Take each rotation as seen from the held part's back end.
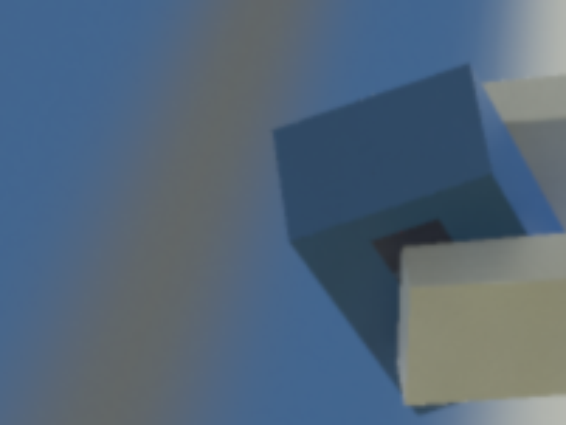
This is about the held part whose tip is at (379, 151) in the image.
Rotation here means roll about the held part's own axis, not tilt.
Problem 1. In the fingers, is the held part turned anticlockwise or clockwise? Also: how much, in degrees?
1° anticlockwise
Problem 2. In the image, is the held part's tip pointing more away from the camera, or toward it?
toward
